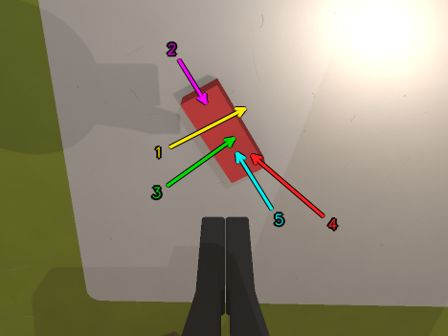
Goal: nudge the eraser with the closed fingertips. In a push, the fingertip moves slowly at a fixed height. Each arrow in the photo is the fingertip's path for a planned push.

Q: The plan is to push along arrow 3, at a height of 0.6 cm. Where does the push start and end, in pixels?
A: From (167, 185) to (233, 138)

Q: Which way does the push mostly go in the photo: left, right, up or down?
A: right

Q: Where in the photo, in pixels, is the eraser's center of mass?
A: (224, 132)

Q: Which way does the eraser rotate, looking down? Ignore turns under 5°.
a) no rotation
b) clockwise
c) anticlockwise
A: c
